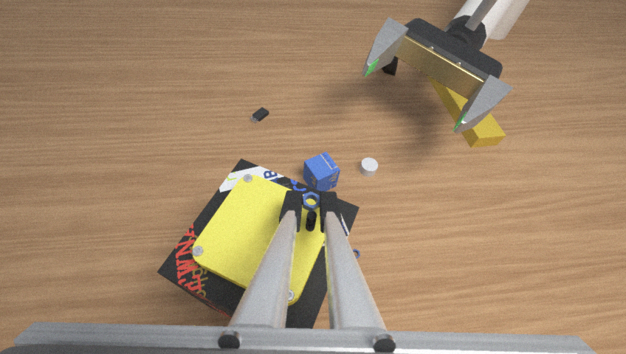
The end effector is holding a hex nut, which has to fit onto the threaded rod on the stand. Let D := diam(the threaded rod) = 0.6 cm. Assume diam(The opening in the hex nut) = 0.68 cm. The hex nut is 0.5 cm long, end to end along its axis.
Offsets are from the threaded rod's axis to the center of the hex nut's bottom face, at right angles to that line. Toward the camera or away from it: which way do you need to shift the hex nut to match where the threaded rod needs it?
Toward
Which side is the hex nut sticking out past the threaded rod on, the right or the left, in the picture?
left
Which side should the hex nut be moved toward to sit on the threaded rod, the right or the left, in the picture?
right
